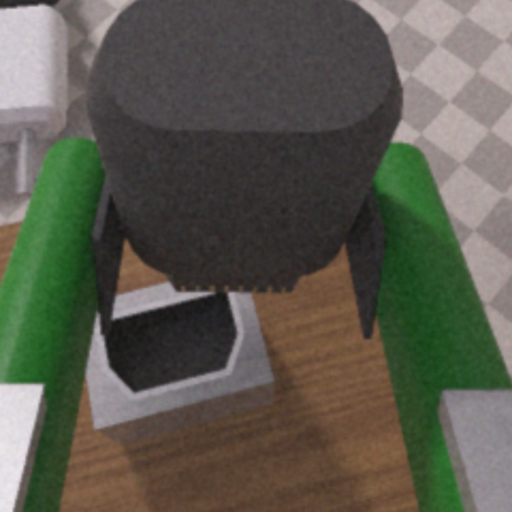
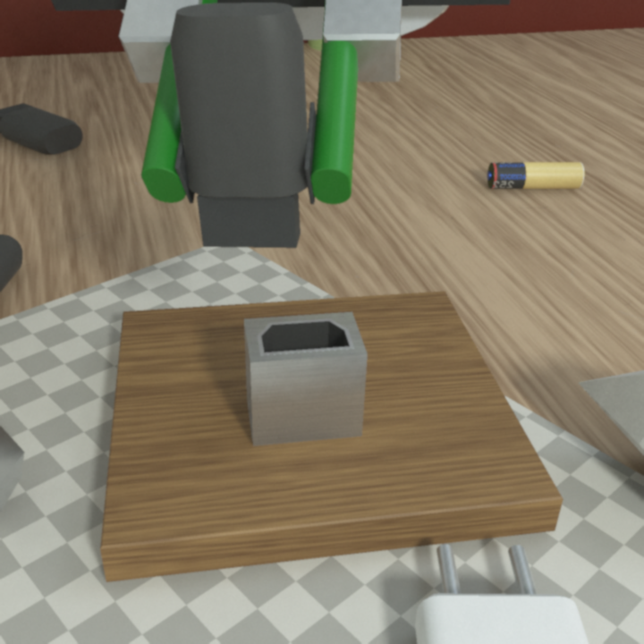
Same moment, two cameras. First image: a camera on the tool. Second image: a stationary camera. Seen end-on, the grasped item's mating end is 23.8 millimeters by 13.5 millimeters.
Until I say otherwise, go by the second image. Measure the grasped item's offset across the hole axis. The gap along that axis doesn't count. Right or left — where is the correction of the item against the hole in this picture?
Right
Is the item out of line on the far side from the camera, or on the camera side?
On the camera side, 5.1 mm.
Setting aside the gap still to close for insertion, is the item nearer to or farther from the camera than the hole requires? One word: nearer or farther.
nearer
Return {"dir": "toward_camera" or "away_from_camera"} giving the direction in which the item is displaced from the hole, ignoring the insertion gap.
{"dir": "toward_camera"}
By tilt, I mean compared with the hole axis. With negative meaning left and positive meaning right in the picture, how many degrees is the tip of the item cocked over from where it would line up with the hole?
3°
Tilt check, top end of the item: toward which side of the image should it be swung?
Right
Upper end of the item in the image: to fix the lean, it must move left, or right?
right
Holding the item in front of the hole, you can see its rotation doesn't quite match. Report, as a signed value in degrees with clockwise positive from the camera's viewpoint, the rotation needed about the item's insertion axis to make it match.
-14 degrees
